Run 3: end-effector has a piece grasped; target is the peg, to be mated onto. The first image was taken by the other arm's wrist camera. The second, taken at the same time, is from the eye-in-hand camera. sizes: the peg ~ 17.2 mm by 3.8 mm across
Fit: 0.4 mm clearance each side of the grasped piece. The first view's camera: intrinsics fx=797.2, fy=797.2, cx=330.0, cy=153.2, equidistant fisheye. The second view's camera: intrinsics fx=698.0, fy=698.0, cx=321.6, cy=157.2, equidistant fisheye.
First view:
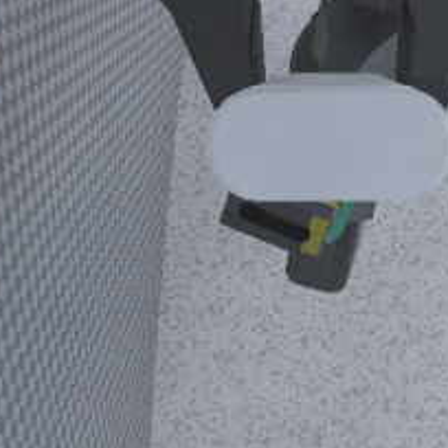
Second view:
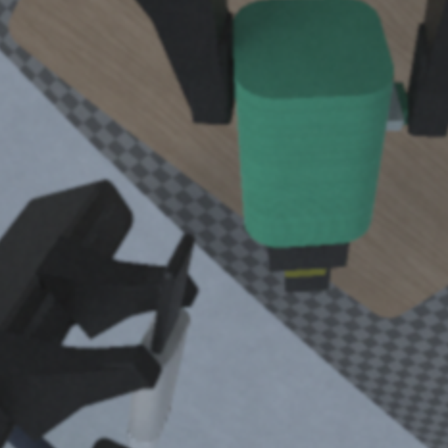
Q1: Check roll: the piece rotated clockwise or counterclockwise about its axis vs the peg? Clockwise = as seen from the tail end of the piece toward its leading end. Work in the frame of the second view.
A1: Counterclockwise
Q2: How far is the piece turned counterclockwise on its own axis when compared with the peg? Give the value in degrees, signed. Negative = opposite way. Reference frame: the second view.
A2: +20
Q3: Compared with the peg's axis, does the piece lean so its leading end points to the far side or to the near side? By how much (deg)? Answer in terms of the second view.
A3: Far side, 9 deg
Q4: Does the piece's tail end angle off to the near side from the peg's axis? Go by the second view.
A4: Yes
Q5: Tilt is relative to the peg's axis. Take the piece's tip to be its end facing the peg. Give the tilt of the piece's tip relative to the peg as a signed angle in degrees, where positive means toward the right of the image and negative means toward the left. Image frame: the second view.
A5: +12°
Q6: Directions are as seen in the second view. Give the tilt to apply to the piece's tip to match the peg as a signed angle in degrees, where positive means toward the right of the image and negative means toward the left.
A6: -12°
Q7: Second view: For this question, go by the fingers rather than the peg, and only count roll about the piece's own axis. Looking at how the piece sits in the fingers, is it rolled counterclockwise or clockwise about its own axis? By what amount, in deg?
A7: Counterclockwise, 8 deg
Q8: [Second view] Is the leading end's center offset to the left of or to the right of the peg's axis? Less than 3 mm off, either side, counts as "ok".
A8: Right
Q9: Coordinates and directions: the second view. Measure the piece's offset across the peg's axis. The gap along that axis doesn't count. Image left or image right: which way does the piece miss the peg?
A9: Image right
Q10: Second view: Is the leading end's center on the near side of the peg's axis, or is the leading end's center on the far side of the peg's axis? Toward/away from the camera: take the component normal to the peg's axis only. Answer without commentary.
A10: Far side
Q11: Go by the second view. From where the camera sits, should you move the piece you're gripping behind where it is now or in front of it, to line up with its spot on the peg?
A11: In front
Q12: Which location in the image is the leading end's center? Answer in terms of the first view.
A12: [274, 222]
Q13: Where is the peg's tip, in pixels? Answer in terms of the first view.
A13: [330, 94]
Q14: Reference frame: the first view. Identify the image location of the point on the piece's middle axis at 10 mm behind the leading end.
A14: [283, 206]
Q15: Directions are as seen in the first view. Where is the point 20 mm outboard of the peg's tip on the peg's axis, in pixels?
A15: [330, 90]
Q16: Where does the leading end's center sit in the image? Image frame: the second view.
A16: [302, 252]
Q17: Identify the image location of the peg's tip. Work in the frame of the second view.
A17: [179, 253]
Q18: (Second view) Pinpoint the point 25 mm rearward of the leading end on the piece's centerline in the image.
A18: [305, 194]
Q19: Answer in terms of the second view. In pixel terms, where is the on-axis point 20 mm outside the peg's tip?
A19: [190, 200]
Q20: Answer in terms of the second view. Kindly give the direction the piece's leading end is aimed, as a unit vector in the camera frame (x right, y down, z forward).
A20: [-0.04, 0.67, 0.74]
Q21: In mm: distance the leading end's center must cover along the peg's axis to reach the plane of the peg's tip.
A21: 2.7 mm
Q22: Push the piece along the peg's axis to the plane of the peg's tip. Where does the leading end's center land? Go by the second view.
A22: [300, 259]
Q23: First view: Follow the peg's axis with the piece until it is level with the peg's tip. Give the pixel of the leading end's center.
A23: [273, 225]
